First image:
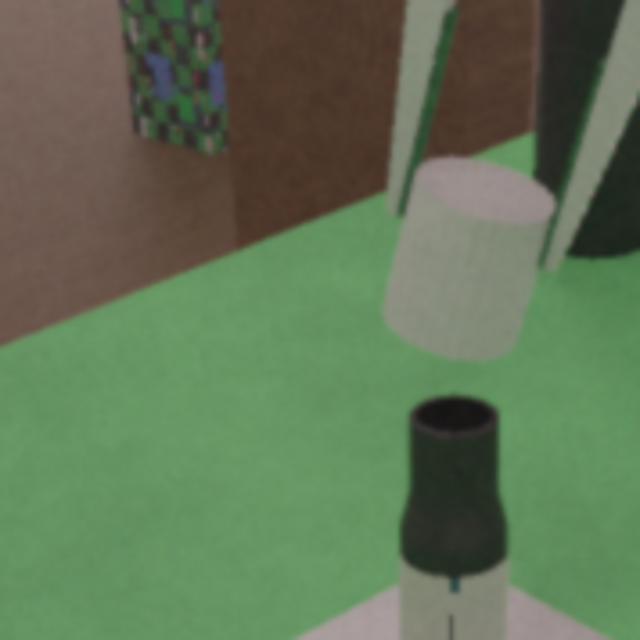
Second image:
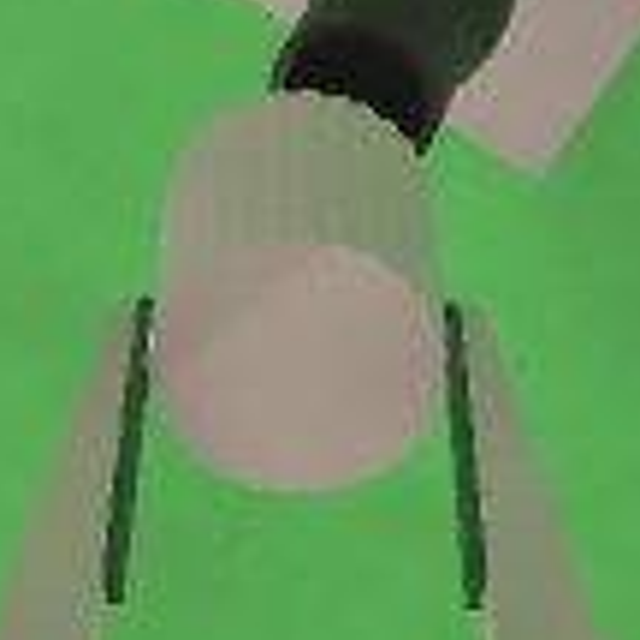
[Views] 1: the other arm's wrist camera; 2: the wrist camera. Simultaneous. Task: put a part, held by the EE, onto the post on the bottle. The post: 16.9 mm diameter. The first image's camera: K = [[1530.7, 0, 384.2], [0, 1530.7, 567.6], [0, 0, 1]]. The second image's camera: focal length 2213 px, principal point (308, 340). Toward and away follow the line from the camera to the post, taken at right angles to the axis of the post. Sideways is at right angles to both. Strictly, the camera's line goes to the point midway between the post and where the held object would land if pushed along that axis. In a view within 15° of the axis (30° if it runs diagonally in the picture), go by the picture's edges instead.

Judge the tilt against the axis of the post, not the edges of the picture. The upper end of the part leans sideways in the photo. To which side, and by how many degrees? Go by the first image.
Right, 14°

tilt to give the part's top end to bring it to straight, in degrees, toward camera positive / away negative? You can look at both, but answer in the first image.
-4°

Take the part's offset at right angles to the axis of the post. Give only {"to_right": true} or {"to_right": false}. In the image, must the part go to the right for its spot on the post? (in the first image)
{"to_right": true}

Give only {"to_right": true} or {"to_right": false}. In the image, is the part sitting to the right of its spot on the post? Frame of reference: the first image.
{"to_right": false}

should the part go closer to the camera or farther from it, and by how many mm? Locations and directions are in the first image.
farther from the camera, 1.8 mm
